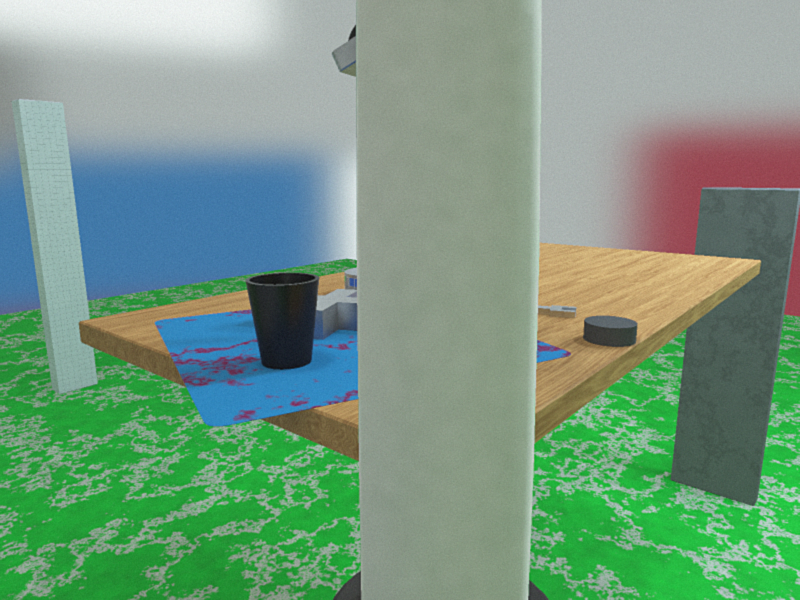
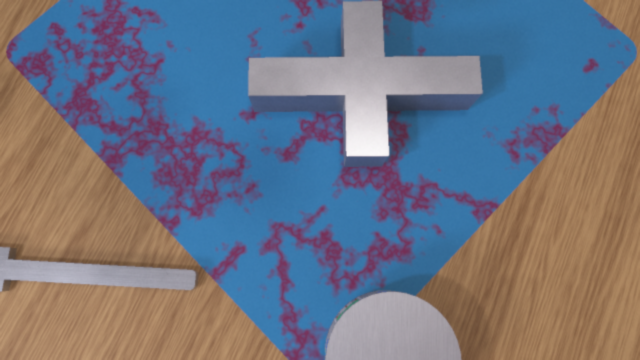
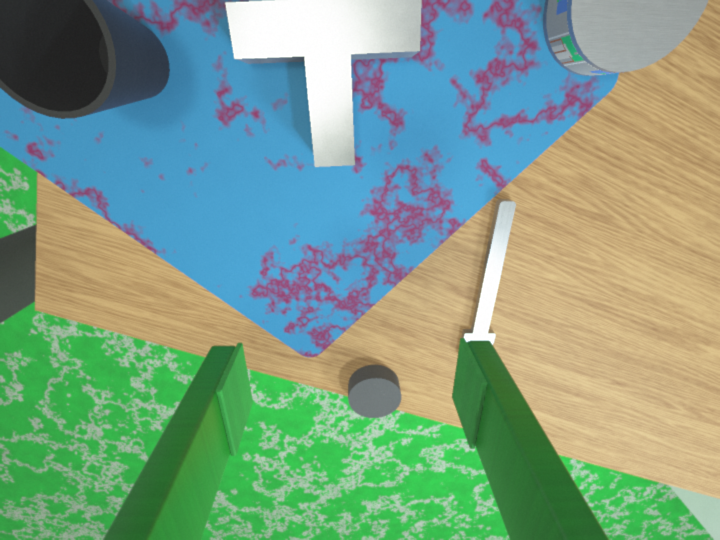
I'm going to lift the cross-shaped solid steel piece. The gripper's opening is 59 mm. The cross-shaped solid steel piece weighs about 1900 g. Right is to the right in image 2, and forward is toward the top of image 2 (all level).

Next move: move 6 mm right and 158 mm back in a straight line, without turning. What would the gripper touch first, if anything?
Nothing
